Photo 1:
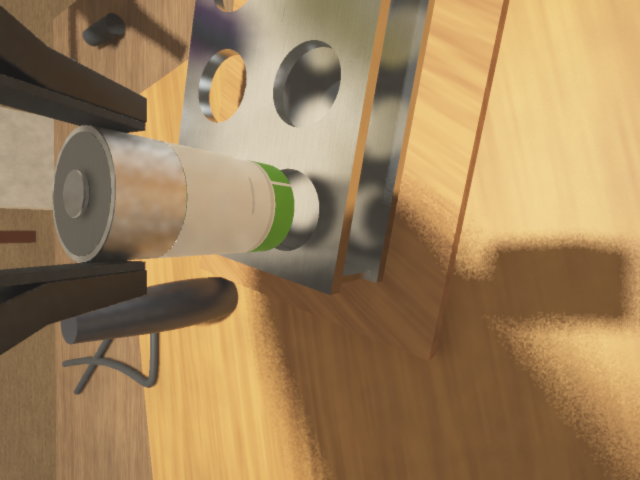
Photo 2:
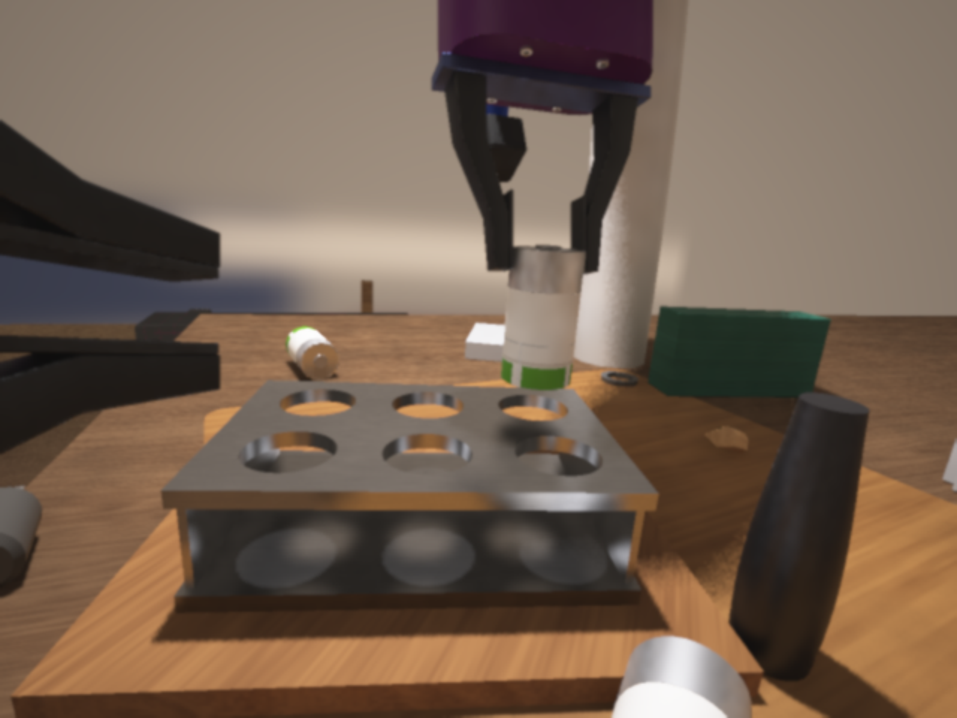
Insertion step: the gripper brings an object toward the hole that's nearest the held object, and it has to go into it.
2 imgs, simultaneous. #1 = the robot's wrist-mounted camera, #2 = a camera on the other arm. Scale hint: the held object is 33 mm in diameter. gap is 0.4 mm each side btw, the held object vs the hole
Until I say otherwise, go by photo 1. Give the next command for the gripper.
It's lined up and straight, so push it straight in.

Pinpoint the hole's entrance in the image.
x=285, y=209

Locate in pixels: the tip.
x=261, y=207

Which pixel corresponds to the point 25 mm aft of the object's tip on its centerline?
x=206, y=203

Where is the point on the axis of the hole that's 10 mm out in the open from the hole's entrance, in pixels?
x=268, y=208

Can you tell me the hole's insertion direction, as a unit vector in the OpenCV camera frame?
[0.55, 0.00, 0.84]

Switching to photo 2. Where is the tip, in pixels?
x=535, y=379

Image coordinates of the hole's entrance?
x=533, y=406

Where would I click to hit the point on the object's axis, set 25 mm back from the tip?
x=540, y=327

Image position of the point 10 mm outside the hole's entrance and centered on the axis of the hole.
x=534, y=387

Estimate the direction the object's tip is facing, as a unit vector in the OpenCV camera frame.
[-0.06, 0.96, 0.27]

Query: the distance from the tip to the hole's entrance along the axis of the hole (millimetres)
14.0

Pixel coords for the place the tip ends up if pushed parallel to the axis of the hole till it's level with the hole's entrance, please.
x=532, y=406

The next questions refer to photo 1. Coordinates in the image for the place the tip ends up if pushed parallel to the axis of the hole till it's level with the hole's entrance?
x=285, y=209
